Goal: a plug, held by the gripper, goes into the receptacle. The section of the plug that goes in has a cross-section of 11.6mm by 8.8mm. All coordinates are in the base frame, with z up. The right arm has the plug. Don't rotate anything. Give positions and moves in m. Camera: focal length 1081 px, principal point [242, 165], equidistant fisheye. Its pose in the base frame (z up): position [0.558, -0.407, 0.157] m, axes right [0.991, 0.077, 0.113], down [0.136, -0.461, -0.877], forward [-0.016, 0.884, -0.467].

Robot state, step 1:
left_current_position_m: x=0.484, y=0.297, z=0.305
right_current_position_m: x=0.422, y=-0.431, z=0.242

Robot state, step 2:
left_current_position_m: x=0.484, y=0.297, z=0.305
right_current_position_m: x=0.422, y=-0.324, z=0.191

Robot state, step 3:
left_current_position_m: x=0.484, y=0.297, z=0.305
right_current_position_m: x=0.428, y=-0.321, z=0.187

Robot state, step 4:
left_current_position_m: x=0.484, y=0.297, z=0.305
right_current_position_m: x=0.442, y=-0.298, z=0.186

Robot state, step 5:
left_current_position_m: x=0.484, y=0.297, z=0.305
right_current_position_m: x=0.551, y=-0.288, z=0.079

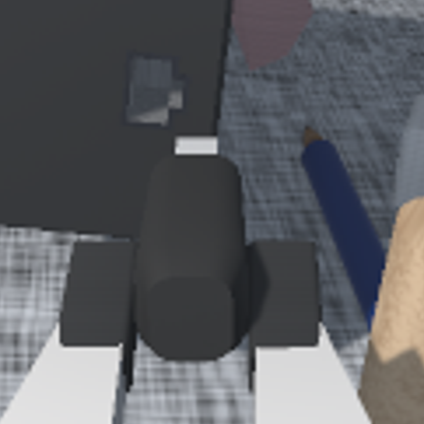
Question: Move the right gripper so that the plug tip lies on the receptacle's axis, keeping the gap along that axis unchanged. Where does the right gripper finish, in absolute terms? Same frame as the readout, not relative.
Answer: x=0.542, y=-0.289, z=0.087
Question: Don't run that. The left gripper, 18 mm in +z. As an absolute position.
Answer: x=0.484, y=0.297, z=0.323
